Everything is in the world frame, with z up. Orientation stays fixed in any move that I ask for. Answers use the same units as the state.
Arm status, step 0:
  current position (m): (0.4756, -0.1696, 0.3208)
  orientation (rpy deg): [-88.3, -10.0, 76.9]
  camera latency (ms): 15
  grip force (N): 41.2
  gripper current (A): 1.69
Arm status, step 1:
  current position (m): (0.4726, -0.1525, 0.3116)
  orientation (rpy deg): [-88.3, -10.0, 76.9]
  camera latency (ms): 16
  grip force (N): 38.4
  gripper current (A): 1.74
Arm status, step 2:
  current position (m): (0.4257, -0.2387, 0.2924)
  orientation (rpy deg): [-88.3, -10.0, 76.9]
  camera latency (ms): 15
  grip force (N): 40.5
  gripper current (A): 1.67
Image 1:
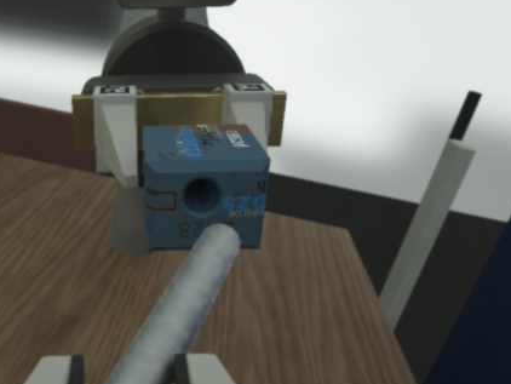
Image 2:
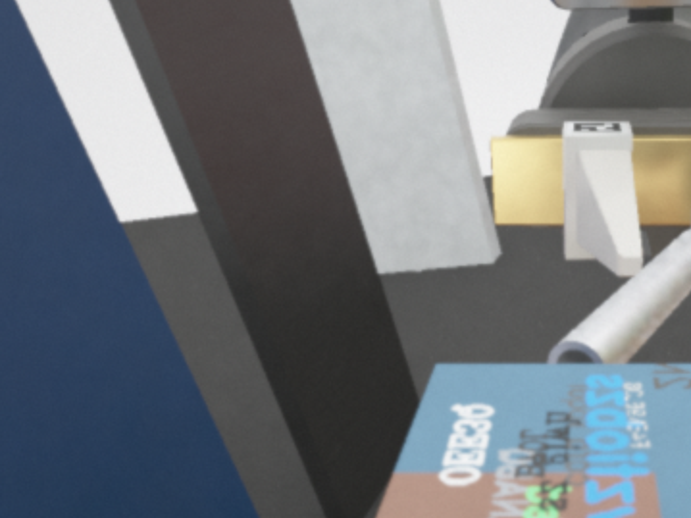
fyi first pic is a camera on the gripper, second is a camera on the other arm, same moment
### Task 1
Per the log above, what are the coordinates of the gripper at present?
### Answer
(0.4257, -0.2387, 0.2924)
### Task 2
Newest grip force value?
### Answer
40.5 N
